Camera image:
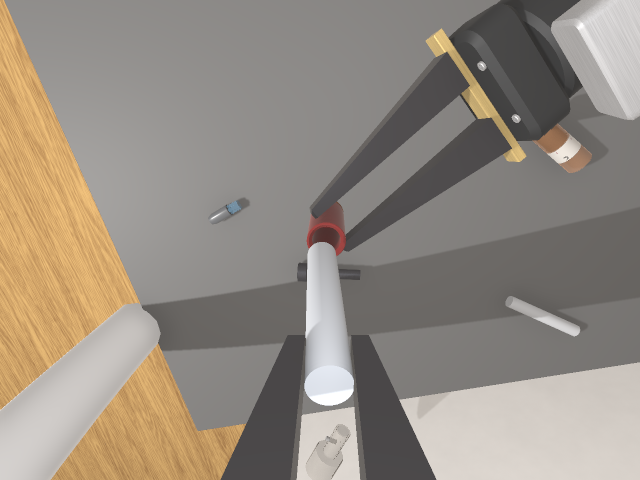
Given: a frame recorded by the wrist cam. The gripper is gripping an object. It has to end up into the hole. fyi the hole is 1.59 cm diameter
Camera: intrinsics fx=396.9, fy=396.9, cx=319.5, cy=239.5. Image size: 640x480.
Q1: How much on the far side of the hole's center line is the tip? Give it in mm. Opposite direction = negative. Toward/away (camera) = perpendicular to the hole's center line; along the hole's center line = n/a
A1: 2.4

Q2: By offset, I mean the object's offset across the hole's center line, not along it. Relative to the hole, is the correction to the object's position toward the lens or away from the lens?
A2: Toward the lens
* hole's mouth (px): (326, 241)
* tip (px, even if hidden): (321, 254)
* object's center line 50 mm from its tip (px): (324, 303)
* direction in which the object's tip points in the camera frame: [-0.02, -0.36, 0.93]
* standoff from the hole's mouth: 13.0 mm
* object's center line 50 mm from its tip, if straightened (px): (318, 302)
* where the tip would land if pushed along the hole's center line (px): (322, 245)
